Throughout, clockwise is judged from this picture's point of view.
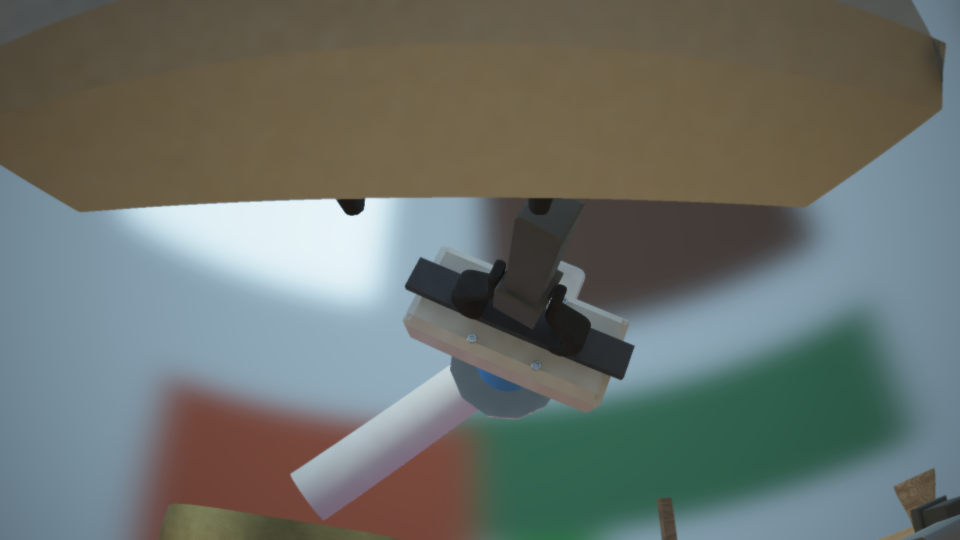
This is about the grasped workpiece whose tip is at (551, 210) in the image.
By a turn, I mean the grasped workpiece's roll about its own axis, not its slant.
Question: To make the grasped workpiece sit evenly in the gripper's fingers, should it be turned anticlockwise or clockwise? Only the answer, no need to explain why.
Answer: anticlockwise
